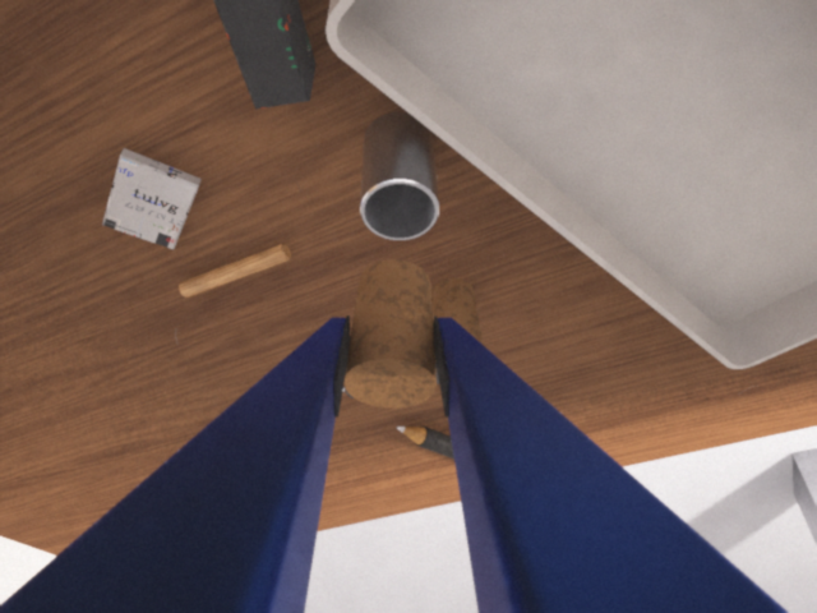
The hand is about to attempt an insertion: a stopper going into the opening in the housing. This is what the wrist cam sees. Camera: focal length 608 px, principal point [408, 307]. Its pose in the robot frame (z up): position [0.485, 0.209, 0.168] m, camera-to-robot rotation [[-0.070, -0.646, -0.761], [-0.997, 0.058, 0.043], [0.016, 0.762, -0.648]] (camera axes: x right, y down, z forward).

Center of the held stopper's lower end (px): [394, 284]
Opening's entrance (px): [399, 212]
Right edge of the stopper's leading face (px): [430, 285]
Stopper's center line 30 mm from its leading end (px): [390, 384]
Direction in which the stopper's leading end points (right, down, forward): [0.02, -0.78, 0.63]
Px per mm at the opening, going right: 3.5
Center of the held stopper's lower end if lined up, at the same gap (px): [400, 285]
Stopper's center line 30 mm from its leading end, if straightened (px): [395, 382]
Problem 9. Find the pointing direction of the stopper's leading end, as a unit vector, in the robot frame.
[0.02, -0.04, -1.00]
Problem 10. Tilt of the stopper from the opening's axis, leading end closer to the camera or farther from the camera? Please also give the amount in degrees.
Closer, 1°
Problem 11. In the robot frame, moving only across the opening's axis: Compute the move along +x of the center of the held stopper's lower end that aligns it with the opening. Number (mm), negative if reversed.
-0.7
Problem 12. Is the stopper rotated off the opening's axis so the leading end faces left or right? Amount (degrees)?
Right, 2°
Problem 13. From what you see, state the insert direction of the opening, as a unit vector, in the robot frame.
[0.00, 0.00, -1.00]
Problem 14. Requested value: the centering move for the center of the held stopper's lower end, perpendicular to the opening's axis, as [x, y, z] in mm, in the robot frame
[-0.7, -1.4, 0.0]
